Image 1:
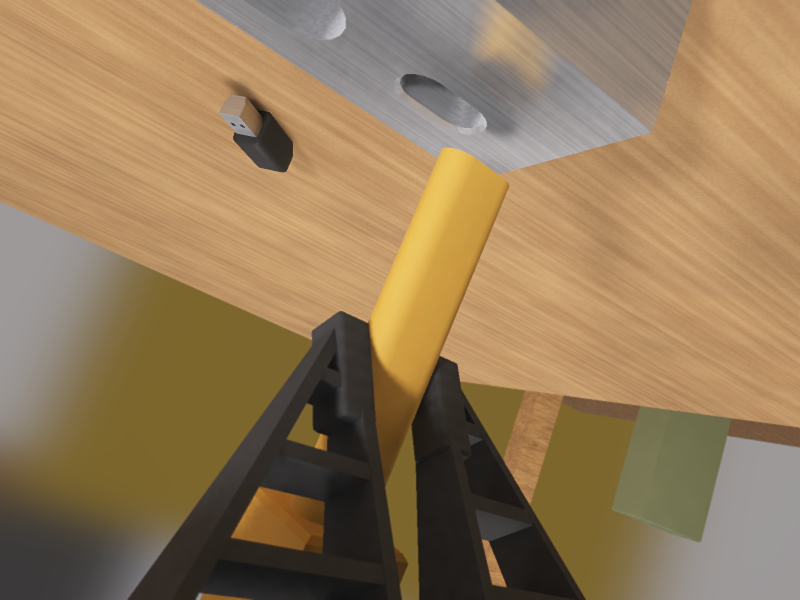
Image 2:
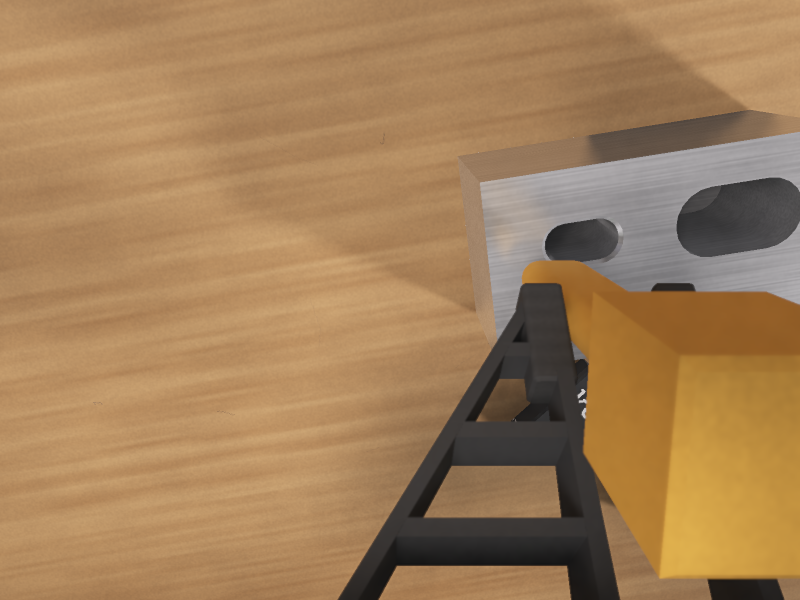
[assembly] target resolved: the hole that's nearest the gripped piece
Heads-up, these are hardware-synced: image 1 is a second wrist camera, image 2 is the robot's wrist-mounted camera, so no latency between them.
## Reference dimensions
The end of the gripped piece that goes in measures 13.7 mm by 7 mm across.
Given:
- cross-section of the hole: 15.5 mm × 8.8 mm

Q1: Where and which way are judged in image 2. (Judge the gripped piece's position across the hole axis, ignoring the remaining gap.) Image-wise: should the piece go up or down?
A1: Up
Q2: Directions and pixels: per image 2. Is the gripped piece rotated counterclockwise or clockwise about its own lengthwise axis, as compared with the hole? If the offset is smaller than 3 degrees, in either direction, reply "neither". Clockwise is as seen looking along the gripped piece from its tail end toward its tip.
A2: Clockwise
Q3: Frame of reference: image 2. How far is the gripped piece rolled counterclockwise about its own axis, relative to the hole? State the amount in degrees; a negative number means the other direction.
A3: -8.7
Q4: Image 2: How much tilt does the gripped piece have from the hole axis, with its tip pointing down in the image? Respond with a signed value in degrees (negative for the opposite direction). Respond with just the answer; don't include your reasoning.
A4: 7.6
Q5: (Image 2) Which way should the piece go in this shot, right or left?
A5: It should go right.
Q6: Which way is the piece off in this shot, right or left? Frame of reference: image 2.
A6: It's off to the left.
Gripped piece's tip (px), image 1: (475, 168)
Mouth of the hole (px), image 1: (440, 105)
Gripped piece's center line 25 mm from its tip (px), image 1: (415, 313)
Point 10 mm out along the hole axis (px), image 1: (420, 159)
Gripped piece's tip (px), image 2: (556, 278)
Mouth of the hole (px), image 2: (582, 242)
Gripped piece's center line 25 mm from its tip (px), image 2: (589, 305)
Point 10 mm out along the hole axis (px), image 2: (597, 256)
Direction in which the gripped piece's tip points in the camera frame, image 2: [0.00, -0.22, 0.98]
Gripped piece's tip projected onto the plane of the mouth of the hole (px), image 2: (546, 266)
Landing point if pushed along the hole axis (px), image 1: (491, 125)
